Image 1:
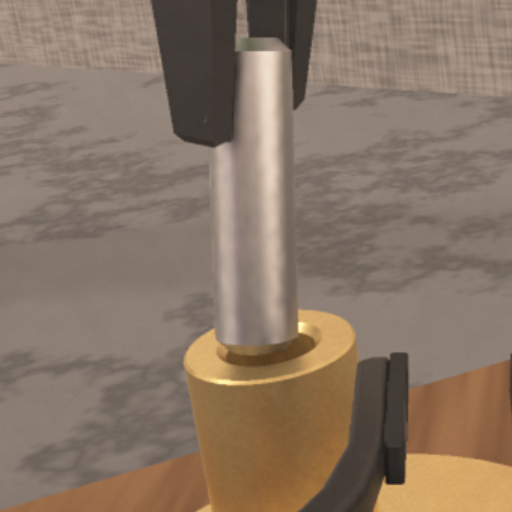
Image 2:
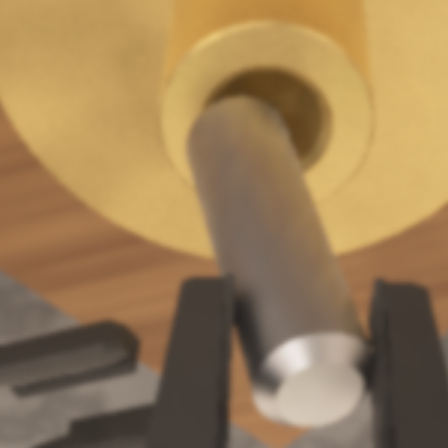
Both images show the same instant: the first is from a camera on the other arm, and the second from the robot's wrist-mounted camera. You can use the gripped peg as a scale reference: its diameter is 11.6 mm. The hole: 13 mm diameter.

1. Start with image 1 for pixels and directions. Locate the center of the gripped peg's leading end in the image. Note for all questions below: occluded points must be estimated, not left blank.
(257, 348)
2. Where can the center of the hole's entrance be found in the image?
(269, 342)
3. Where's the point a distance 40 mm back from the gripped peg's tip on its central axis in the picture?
(248, 60)
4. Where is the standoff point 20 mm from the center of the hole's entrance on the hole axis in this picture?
(248, 211)
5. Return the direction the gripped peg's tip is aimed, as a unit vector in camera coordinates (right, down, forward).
[0.01, 0.99, 0.13]
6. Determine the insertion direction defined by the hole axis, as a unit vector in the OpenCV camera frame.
[0.10, 0.94, 0.32]
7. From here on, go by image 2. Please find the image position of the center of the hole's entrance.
(266, 127)
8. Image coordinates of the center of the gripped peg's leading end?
(233, 135)
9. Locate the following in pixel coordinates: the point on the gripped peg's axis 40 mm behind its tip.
(312, 372)
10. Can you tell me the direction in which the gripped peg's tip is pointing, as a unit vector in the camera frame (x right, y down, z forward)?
[-0.18, -0.75, 0.63]
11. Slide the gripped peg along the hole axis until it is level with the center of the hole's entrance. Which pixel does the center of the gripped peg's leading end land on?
(233, 130)
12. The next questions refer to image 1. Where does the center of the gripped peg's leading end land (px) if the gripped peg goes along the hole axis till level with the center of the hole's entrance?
(258, 354)
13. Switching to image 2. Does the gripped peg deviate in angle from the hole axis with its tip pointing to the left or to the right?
Left
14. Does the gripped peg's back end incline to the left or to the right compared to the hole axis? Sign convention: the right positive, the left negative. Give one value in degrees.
12
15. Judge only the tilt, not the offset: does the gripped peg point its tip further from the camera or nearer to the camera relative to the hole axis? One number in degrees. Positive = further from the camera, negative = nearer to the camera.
0
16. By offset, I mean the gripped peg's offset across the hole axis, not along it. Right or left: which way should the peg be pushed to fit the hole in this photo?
It should be pushed to the right.
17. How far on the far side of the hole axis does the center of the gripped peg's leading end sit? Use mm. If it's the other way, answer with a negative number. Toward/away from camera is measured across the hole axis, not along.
1
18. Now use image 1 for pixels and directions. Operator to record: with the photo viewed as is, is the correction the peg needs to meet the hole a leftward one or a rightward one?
Rightward
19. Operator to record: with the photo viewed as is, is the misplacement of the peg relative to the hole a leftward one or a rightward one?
Leftward
